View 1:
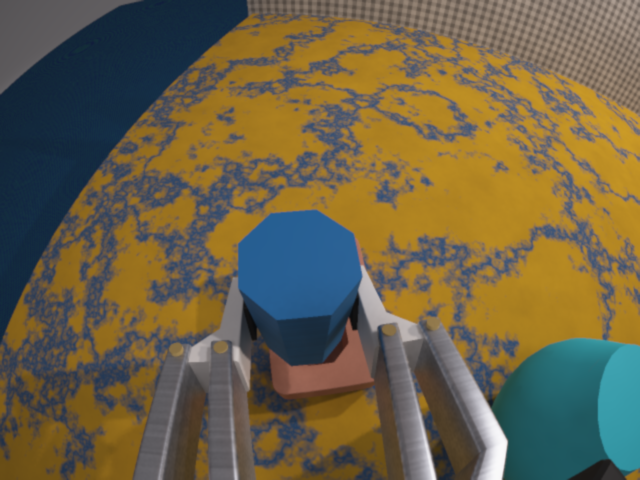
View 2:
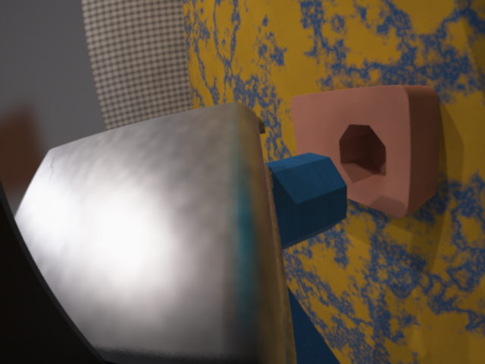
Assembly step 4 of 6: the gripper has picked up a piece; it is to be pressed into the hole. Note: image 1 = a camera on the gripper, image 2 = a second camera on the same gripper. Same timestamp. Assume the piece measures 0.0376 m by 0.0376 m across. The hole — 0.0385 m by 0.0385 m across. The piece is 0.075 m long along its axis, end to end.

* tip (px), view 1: (302, 329)
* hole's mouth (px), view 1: (317, 335)
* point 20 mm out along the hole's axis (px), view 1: (317, 326)
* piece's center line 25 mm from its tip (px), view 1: (301, 314)
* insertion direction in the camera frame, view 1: [-0.02, 0.54, 0.84]
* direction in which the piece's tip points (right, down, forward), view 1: [-0.03, 0.54, 0.84]
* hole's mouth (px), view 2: (361, 156)
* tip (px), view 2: (320, 190)
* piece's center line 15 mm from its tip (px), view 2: (296, 199)
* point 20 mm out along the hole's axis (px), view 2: (338, 163)
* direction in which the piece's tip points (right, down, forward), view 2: [0.91, -0.25, 0.32]
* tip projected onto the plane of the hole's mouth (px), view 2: (369, 172)
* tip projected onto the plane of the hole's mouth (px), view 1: (304, 347)
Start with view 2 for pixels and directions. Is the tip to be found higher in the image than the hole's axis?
no
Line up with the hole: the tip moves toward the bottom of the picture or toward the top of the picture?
up
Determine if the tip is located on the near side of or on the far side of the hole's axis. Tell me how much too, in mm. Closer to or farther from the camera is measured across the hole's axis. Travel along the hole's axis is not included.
near side, 2.9 mm
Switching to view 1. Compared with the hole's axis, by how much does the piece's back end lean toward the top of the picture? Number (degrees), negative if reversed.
0
